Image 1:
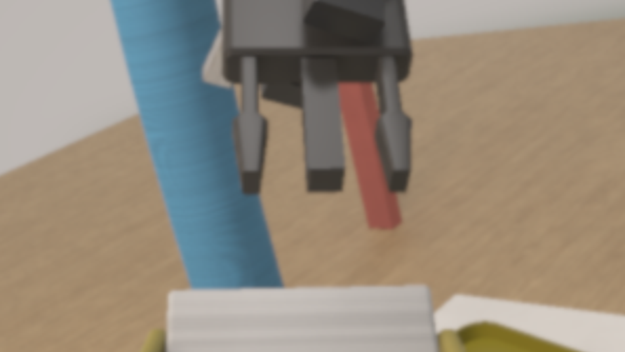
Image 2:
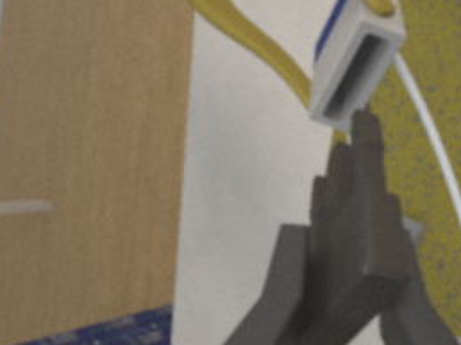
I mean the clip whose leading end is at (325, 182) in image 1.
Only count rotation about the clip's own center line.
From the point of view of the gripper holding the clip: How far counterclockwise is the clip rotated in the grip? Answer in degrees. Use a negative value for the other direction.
-21
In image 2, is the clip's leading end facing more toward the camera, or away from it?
away
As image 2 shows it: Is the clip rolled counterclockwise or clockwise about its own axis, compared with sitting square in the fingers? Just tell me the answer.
clockwise
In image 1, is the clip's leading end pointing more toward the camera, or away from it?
toward
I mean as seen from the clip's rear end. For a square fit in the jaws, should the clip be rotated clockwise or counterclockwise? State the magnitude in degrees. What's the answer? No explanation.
counterclockwise, 21°
